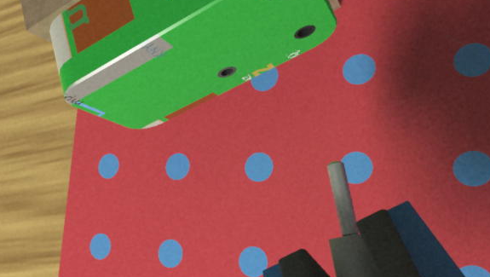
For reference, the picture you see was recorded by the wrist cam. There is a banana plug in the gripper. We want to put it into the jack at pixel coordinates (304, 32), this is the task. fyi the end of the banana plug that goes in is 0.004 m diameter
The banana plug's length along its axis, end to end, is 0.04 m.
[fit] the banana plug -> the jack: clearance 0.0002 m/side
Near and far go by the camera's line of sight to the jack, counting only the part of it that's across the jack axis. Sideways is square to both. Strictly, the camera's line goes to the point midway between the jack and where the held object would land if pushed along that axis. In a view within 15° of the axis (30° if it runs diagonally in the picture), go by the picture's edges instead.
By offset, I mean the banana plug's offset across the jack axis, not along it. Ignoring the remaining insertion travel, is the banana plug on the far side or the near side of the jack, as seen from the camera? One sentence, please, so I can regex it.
It is on the near side.
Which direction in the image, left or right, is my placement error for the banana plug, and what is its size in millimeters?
Left, 5.2 mm
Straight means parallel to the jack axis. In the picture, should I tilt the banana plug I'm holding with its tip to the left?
Yes
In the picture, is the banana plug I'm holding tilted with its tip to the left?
No
